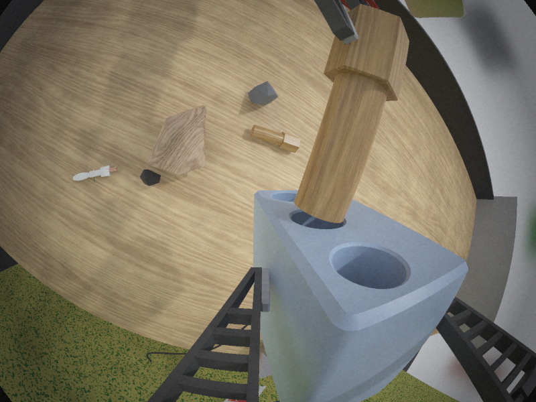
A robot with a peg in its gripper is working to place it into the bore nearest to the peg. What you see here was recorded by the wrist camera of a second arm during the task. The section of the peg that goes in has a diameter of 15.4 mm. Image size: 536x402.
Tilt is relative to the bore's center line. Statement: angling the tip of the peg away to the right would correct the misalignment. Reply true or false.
true
